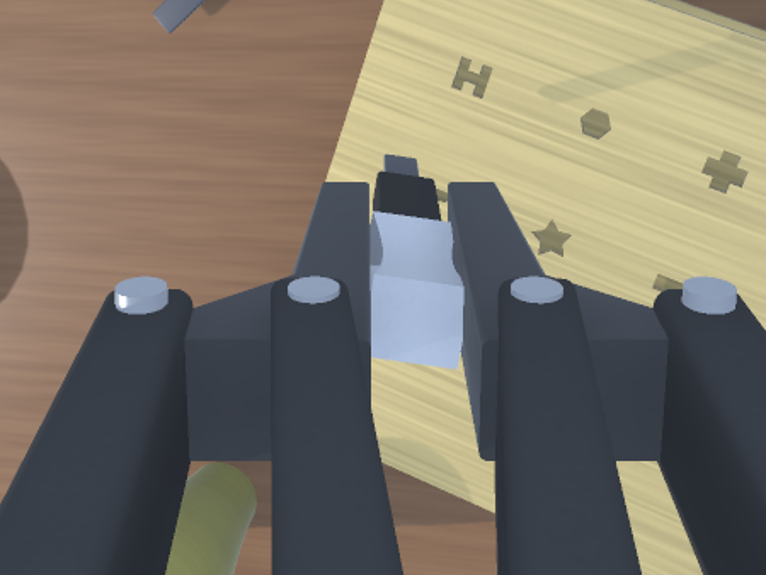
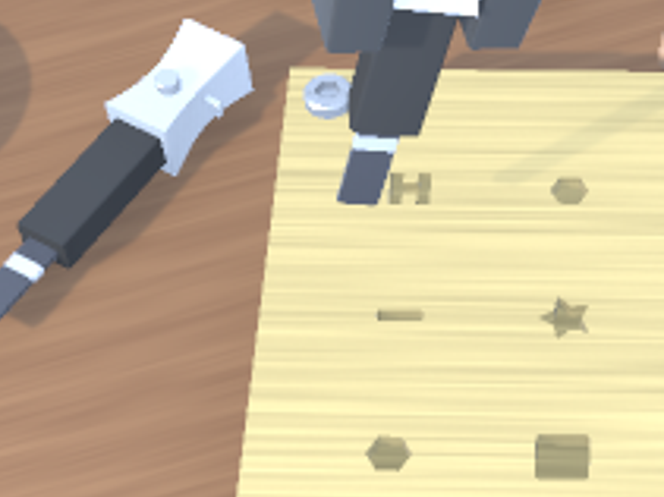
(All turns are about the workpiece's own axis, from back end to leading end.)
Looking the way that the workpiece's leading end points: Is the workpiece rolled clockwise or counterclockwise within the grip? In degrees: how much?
clockwise, 9°
